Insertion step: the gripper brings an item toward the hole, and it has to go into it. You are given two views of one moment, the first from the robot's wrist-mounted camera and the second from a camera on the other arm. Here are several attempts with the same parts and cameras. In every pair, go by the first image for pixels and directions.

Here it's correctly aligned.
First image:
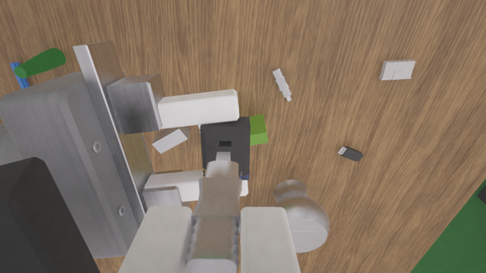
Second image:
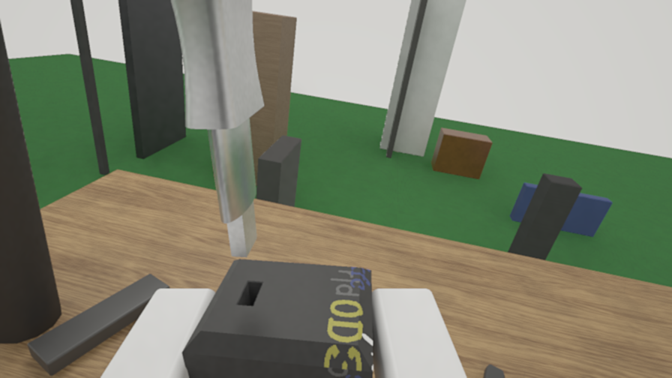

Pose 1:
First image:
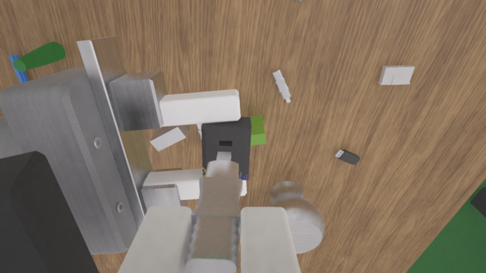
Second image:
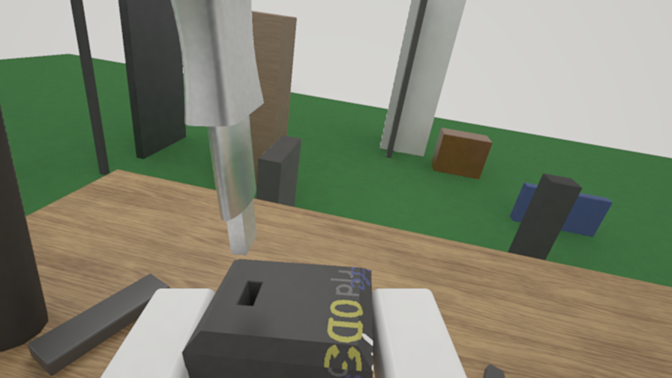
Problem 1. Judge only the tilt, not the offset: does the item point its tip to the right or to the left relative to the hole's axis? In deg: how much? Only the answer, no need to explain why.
0 degrees
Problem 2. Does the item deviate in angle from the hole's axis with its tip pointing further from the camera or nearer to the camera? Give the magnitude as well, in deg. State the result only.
0 degrees
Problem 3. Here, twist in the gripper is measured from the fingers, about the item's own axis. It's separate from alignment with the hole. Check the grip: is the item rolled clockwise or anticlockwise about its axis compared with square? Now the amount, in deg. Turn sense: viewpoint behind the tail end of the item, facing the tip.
2 degrees clockwise

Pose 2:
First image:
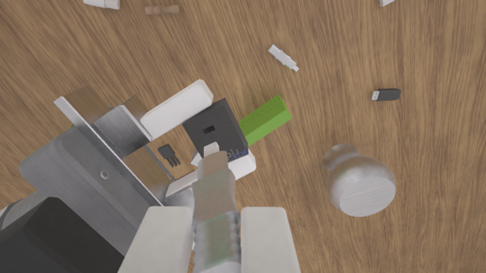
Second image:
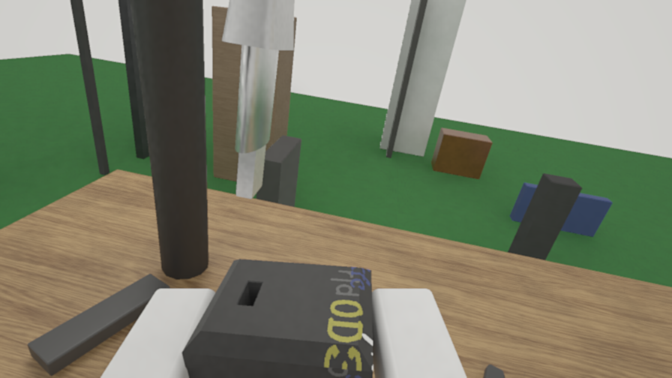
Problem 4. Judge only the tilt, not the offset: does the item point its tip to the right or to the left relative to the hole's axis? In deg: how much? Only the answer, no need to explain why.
9 degrees left
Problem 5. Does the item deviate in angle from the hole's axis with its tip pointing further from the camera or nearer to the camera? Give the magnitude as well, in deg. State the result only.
4 degrees nearer
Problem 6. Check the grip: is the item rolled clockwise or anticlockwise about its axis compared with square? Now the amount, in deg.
24 degrees anticlockwise
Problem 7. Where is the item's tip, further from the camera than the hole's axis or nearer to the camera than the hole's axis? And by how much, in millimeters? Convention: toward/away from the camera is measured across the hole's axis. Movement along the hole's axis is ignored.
1 mm nearer

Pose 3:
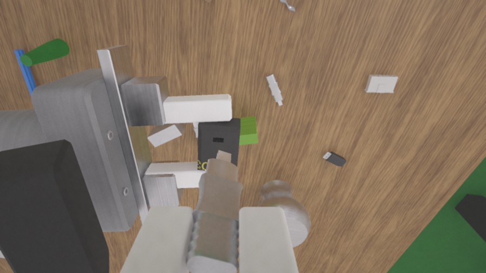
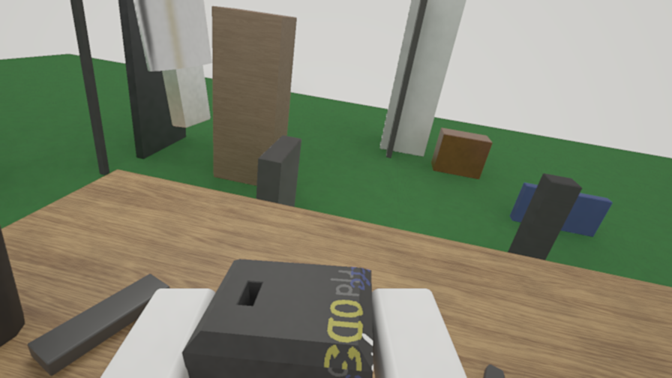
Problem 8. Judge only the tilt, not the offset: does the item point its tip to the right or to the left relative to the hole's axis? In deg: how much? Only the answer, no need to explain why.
0 degrees
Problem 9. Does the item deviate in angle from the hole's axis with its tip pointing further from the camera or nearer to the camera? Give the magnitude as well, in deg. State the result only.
0 degrees
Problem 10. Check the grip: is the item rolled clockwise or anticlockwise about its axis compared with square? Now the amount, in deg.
19 degrees clockwise
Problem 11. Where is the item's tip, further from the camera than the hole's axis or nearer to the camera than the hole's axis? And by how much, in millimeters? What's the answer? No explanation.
8 mm nearer

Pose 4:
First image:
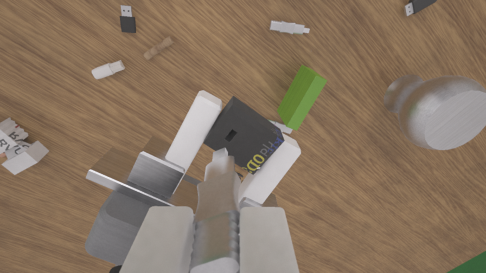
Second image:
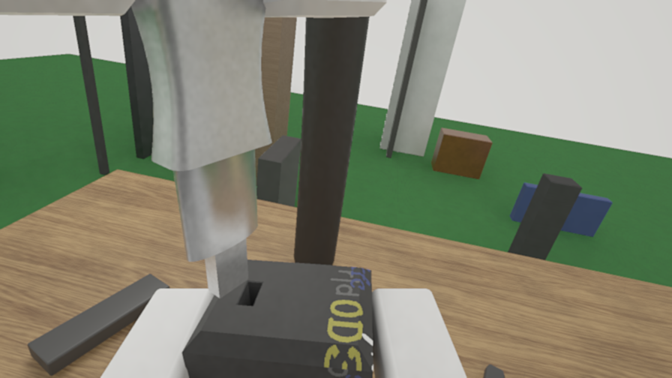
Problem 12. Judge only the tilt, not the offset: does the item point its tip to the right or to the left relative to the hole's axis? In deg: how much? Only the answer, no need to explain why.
2 degrees left
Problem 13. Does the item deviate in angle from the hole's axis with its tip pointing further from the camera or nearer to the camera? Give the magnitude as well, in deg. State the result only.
2 degrees nearer
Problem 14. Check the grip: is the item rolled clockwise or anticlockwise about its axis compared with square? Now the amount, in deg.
24 degrees anticlockwise
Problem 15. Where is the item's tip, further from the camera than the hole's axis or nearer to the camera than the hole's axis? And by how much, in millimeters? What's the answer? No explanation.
5 mm further

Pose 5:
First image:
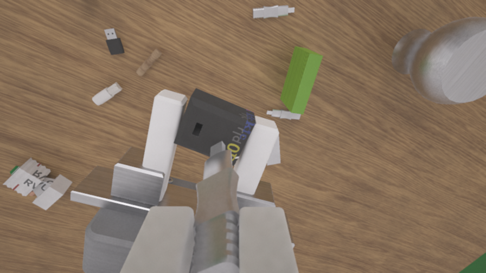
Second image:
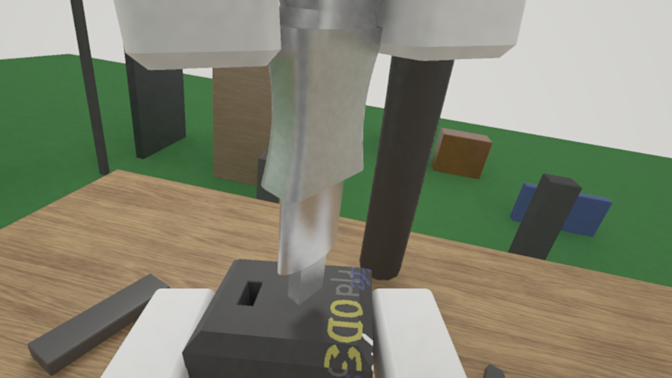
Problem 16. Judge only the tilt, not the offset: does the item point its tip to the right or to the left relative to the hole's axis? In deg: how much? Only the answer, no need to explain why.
5 degrees left
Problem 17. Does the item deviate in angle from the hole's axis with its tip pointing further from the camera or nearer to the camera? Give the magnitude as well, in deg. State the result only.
5 degrees nearer
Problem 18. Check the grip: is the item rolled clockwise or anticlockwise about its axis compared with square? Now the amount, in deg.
31 degrees anticlockwise
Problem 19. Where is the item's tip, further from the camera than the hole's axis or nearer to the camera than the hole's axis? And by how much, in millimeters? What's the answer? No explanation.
3 mm further
